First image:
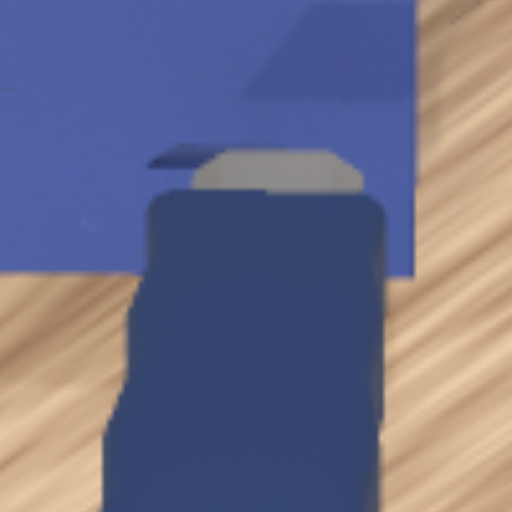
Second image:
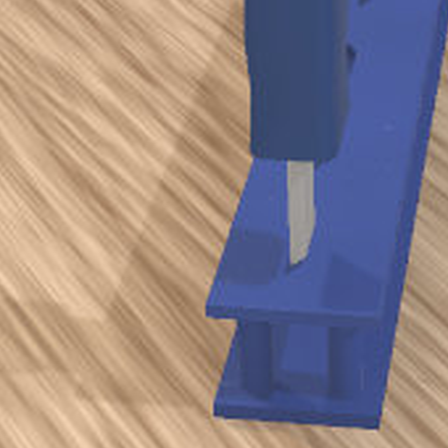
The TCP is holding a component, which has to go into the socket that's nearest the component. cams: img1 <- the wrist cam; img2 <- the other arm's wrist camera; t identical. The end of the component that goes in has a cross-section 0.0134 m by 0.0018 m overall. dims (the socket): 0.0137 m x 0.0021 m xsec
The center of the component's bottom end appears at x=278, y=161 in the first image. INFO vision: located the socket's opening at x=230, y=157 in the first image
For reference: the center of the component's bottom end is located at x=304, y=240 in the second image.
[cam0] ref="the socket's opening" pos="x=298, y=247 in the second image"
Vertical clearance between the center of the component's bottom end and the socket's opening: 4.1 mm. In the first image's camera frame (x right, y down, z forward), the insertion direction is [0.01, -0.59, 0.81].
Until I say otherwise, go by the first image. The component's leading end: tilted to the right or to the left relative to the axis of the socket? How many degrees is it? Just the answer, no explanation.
0 deg
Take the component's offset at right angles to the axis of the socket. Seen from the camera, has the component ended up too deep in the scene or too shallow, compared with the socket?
Too shallow
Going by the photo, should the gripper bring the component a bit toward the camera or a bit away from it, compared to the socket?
A bit away from the camera, 2.1 mm.
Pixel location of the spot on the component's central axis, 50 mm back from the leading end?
x=243, y=484
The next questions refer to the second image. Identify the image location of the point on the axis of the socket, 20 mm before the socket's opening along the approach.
x=294, y=125
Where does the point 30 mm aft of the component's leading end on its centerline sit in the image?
x=298, y=45
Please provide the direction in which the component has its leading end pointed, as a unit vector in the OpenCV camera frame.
[-0.01, 0.76, 0.65]
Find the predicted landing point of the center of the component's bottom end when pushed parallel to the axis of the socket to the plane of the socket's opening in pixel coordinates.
x=304, y=263
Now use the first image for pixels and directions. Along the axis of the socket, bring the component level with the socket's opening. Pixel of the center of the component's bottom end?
x=280, y=140
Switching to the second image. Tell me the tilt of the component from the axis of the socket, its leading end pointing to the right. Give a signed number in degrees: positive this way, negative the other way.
0
